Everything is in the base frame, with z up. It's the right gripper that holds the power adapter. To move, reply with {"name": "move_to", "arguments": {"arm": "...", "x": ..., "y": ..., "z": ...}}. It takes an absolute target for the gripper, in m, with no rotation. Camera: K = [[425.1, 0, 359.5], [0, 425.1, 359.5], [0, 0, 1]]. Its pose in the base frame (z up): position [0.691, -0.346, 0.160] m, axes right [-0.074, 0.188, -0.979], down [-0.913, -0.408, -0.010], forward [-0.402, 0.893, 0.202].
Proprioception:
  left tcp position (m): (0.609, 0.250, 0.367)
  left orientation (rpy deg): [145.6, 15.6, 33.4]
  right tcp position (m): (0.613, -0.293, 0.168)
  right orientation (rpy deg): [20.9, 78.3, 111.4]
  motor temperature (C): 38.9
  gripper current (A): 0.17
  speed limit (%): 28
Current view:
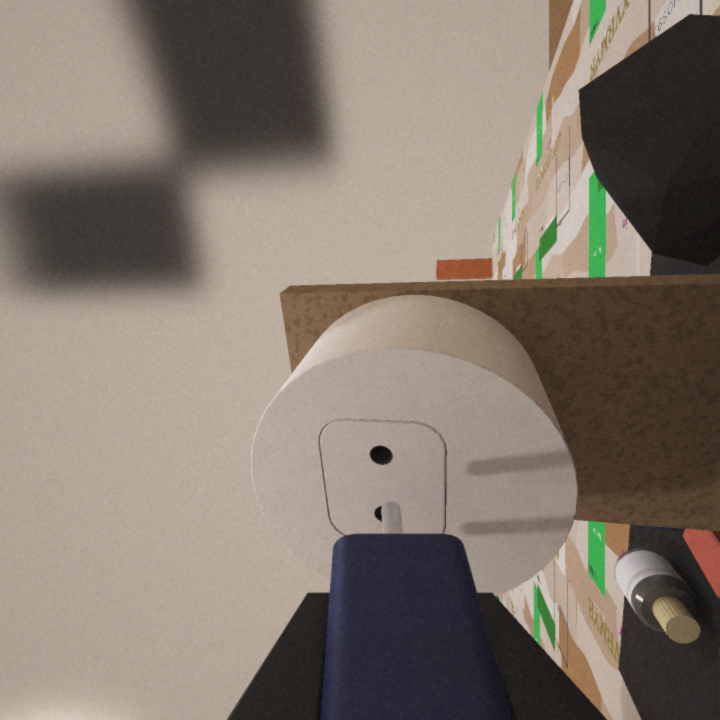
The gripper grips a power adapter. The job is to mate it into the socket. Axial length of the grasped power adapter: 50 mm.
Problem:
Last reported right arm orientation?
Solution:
[20.9, 78.3, 111.4]
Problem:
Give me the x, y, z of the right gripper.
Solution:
(0.613, -0.293, 0.168)
